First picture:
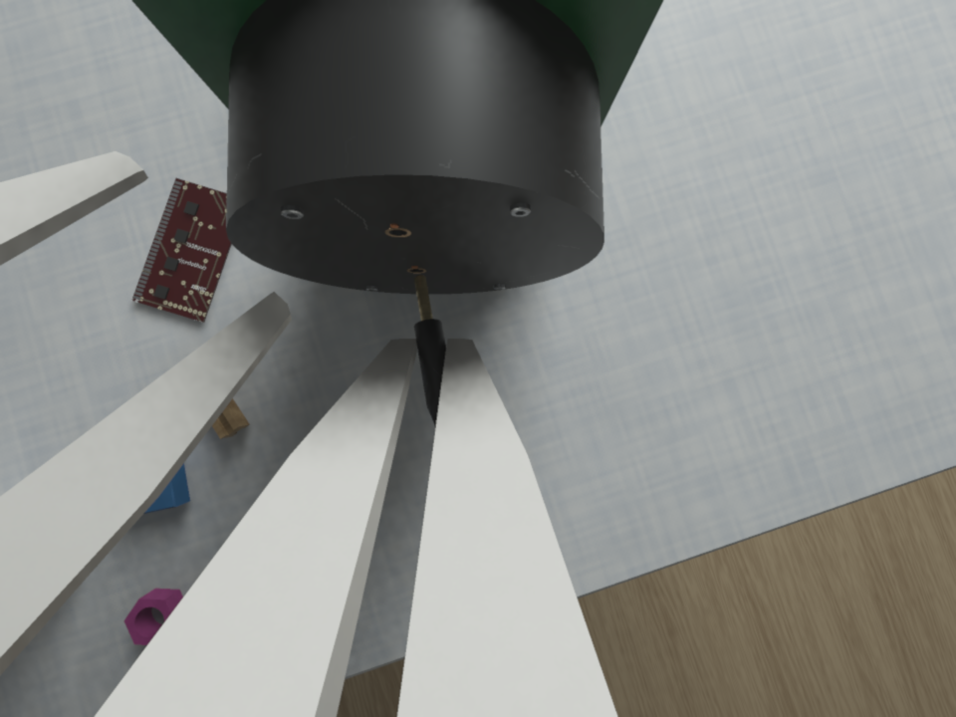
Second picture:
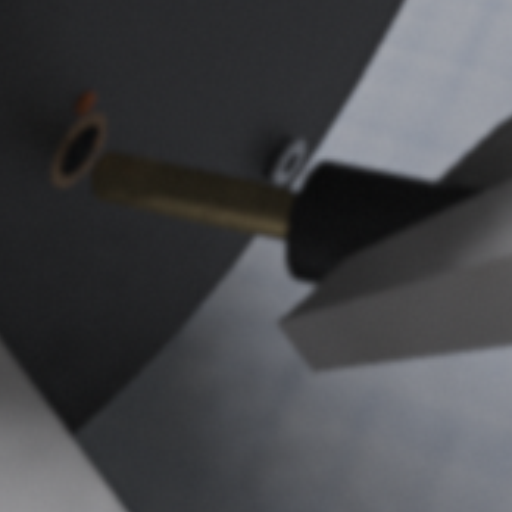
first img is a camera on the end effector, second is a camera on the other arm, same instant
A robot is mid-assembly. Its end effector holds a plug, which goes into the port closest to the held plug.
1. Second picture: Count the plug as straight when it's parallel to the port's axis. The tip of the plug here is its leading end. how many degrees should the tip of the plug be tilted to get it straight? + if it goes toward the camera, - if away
+5°
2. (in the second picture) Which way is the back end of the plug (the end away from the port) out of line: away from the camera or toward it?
Toward it
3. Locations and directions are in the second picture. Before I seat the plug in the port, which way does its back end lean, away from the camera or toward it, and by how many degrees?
Toward the camera, by 5 degrees.
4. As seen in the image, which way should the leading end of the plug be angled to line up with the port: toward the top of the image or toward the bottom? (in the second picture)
top
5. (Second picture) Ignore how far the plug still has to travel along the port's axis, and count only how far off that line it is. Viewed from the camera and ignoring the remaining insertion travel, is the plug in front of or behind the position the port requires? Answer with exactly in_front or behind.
behind
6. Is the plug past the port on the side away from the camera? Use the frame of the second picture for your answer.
Yes
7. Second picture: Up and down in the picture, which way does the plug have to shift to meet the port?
Up
